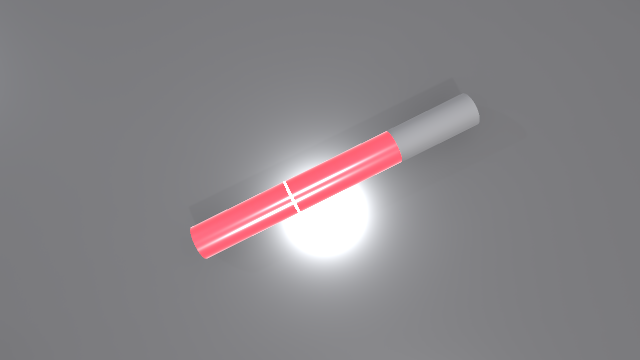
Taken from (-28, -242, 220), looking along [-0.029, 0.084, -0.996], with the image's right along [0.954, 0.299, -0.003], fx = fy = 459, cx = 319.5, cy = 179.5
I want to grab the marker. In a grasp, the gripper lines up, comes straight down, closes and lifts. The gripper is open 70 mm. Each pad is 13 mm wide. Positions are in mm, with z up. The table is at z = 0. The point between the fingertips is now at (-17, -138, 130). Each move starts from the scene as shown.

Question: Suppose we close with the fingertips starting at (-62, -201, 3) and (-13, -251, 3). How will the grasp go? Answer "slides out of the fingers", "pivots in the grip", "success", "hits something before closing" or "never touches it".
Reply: success

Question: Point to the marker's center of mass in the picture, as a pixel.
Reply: (336, 174)

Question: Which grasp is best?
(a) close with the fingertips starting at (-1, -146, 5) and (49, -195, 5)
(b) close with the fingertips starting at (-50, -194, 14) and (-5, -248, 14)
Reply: (a)

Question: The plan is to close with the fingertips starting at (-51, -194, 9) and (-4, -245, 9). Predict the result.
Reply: It's held firmly, and lifts cleanly.

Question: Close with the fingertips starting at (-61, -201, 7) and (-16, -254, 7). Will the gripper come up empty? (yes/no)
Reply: no

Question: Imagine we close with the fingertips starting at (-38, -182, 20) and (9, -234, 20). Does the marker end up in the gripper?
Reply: No

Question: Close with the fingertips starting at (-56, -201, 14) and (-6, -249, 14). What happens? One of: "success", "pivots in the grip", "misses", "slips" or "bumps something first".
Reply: slips

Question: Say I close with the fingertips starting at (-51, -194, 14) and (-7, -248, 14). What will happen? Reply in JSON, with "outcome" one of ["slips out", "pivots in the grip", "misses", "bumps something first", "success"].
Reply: {"outcome": "slips out"}

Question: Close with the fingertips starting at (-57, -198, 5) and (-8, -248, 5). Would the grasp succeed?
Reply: Yes.

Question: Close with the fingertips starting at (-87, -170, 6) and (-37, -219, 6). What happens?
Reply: A finger hits the marker on the way in.
